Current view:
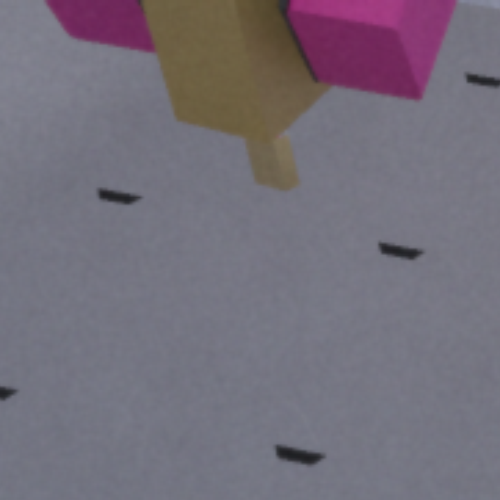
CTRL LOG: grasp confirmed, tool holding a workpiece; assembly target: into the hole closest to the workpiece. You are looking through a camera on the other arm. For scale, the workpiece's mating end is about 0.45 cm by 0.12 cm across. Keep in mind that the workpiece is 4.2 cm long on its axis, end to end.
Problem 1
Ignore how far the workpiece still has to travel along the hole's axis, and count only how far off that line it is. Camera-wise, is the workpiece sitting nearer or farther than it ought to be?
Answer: farther
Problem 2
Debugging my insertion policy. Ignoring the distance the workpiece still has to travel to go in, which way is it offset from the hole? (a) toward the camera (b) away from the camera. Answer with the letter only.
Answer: b
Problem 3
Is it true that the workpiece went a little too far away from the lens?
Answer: Yes
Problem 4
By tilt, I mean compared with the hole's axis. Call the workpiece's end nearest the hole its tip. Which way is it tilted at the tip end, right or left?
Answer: right
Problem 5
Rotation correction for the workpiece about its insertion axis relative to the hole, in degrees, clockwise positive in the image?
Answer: -15
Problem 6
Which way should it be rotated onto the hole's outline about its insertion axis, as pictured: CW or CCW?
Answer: CCW
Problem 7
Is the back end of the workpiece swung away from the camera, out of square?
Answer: Yes
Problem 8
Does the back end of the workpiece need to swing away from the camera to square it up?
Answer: No
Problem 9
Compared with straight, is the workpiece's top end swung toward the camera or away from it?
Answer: The top end is swung away from the camera.
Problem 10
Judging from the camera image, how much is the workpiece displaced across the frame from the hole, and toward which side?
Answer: 0.9 mm toward the right
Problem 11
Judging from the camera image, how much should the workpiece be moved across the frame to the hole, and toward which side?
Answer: 0.9 mm toward the left
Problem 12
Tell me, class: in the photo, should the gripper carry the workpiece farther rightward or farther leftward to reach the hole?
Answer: It should carry it farther leftward.
